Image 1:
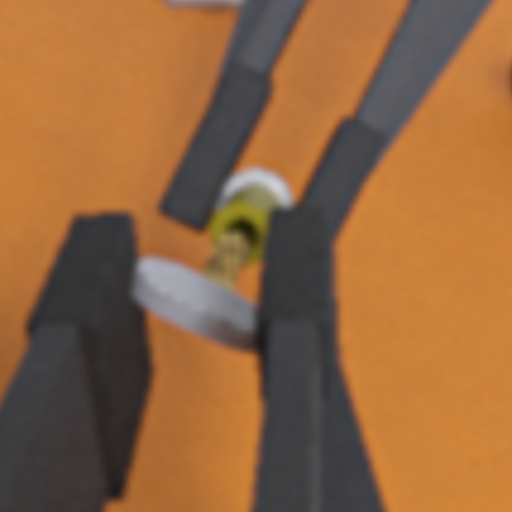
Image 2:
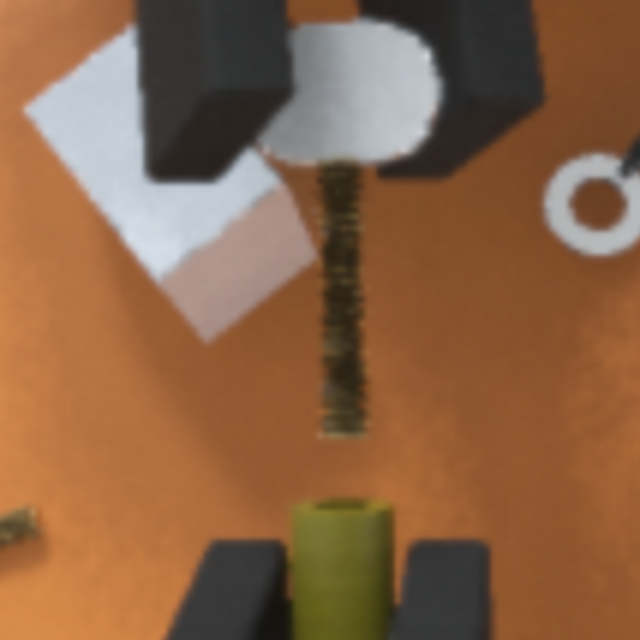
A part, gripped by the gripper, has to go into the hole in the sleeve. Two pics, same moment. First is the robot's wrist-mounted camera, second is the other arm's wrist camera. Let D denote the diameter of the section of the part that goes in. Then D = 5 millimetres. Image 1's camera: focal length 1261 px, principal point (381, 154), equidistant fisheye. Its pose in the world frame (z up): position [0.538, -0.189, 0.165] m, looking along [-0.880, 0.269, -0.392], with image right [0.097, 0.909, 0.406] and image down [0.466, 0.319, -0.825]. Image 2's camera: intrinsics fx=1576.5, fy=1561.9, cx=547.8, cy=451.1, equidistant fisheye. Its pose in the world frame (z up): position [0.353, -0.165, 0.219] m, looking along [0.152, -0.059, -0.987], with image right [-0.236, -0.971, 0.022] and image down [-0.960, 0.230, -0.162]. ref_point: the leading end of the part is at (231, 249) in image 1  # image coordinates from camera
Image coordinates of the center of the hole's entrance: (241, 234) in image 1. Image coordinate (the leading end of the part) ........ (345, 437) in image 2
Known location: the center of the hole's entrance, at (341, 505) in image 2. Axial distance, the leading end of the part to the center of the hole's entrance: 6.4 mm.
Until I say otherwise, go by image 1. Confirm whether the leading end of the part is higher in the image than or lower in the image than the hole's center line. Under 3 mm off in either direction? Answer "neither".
neither
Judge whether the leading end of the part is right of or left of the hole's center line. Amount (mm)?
left, 0.8 mm
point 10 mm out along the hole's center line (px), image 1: (234, 248)
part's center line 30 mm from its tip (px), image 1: (206, 301)
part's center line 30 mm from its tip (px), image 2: (339, 120)
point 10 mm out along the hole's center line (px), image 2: (339, 400)
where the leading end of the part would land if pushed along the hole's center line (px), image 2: (347, 504)
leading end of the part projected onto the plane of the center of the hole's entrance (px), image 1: (236, 240)
